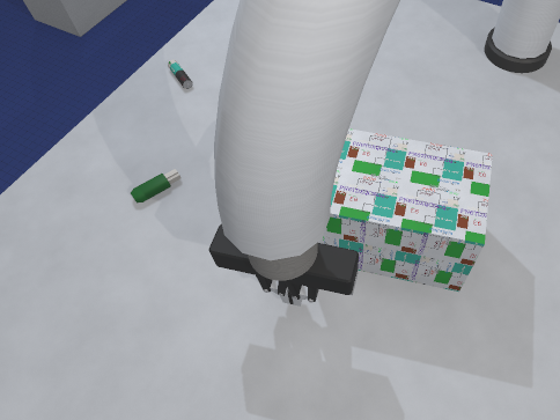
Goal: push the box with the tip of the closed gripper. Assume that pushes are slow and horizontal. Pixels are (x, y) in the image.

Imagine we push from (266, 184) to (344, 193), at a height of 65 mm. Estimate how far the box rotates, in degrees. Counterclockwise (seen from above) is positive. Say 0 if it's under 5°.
0
